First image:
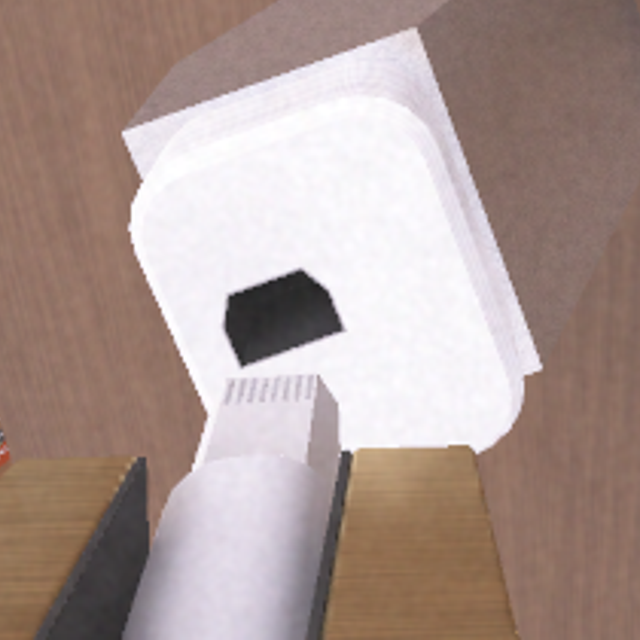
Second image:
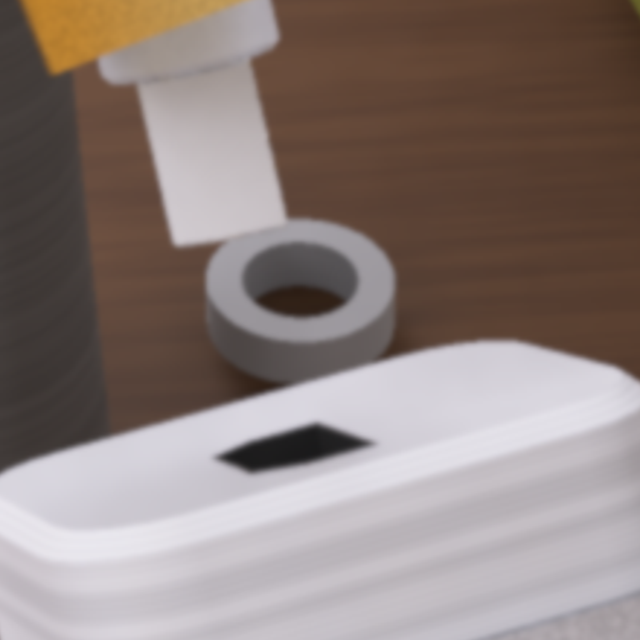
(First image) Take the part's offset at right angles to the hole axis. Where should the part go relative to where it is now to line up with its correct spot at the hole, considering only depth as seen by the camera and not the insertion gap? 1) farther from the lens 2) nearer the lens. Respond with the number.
1

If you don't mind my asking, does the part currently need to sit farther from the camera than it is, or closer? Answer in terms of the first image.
farther

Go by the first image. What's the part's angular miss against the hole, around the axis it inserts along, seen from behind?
18.2 degrees clockwise

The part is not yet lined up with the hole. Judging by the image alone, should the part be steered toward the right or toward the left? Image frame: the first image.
Toward the left
